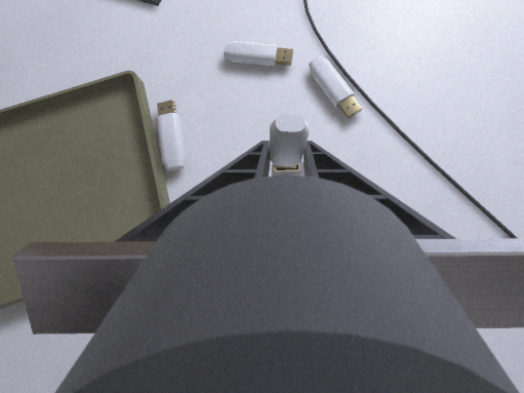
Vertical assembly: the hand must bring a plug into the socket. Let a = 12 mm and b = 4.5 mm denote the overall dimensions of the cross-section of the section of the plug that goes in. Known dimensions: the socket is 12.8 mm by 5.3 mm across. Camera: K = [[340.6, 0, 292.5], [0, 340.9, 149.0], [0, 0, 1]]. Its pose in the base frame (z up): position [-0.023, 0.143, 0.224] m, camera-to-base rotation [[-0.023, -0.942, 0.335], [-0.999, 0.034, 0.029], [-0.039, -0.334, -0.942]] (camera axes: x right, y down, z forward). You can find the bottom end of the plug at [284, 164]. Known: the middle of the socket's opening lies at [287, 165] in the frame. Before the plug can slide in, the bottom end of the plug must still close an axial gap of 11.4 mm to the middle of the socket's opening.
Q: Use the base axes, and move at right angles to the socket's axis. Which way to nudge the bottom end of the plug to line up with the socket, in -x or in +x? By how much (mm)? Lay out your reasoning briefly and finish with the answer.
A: Move right ≈ 1.1 mm, along [0.17, -0.99, 0.00]
Move away from the camera ≈ 2.4 mm, along [0.99, 0.17, 0.00]
x: 1.1 × 0.17 + 2.4 × 0.99 = 2.6 mm
So: 2.6 mm +x

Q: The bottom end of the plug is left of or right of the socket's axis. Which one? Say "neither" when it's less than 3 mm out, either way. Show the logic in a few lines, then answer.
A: Tip at [284, 164], socket at [287, 165]
Gap along the axis ≈ 11.4 mm
Pushed straight in, it lands at [286, 169]
Its miss has a component of 2.0 px left
Scale that way ≈ 1.76 px/mm
Offset = 2.0 / 1.76 = 1.1 mm
So: neither

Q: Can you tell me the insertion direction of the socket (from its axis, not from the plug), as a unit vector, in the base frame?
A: [0.00, 0.00, -1.00]

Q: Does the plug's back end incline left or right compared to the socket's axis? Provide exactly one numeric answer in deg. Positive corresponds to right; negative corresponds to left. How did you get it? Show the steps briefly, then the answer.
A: Tip at [284, 164]
50 mm back along its center line: [290, 124]
If it were straight, that would be at [277, 127]
The difference has a component of 13.2 px right
At about 2.52 px/mm, that's 13.2 / 2.52 = 5.2 mm
Its back end leans asin(5.2 / 50) = 6° that way, so its tip points left
So: 6

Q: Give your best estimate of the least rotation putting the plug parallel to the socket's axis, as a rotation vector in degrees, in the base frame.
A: [-6, -1, 0]

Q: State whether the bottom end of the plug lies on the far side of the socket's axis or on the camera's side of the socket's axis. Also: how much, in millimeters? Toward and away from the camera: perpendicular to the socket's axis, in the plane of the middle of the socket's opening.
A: 2.4 mm to the camera's side

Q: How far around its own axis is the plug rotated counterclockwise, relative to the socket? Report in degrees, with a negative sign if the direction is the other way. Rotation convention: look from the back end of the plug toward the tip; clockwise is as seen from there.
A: -1

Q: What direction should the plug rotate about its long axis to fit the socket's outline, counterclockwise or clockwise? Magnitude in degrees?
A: 1° counterclockwise

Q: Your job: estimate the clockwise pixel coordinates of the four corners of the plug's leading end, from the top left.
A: [273, 159], [296, 160], [296, 168], [273, 167]

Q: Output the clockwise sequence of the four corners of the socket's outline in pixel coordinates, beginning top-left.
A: [276, 161], [298, 160], [298, 169], [276, 170]

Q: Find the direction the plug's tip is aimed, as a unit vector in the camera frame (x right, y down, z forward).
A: [-0.06, 0.35, 0.93]
